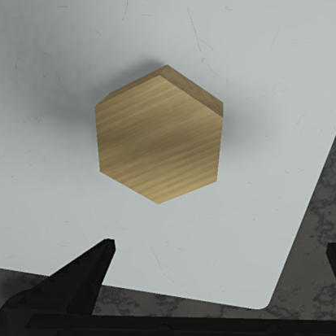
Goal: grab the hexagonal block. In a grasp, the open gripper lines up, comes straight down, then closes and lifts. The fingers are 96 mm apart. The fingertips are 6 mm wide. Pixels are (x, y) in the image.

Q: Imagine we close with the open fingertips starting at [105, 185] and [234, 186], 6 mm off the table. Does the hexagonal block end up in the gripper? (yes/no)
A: no
